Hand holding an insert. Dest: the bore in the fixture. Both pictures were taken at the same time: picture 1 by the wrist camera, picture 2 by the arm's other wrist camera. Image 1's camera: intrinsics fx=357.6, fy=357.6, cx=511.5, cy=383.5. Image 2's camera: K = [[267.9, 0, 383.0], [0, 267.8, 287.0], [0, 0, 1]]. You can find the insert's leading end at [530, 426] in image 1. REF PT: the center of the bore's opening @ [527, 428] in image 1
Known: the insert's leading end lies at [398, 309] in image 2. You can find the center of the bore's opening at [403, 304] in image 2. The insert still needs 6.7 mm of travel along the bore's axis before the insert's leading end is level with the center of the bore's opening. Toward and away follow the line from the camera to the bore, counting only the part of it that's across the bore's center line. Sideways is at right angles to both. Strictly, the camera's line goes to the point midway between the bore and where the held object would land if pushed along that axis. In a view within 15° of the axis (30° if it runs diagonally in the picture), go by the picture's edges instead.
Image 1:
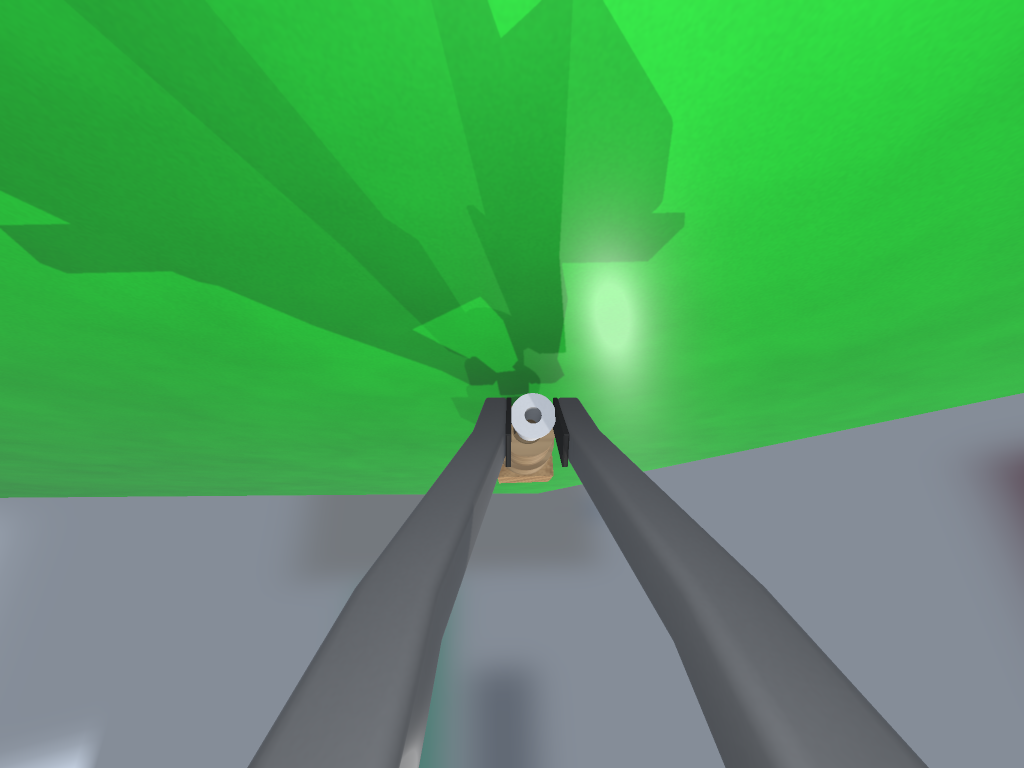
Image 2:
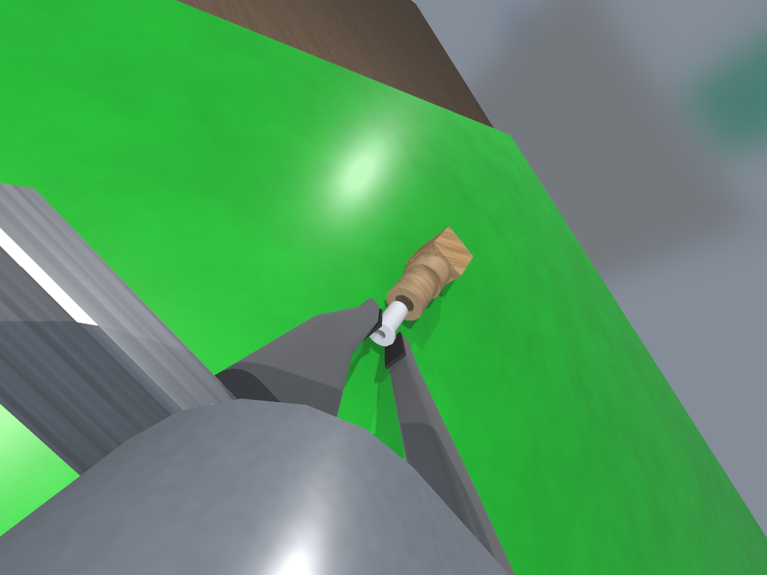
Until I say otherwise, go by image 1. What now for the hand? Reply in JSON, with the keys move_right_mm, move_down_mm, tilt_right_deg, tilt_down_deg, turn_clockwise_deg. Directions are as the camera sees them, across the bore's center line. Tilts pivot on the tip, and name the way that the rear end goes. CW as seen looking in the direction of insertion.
{"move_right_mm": -0.8, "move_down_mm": -0.9, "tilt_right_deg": 0, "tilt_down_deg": -5, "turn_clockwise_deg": 0}
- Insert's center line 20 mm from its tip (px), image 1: [532, 416]
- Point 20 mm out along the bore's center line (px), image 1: [529, 415]
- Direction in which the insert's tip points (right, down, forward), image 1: [0.00, 0.28, 0.96]
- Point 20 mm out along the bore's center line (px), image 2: [387, 325]
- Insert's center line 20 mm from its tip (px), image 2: [382, 330]
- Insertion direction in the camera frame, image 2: [0.50, -0.52, 0.69]
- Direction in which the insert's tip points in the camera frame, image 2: [0.45, -0.49, 0.75]
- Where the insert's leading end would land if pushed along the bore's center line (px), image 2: [403, 302]
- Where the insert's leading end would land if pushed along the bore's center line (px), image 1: [529, 430]
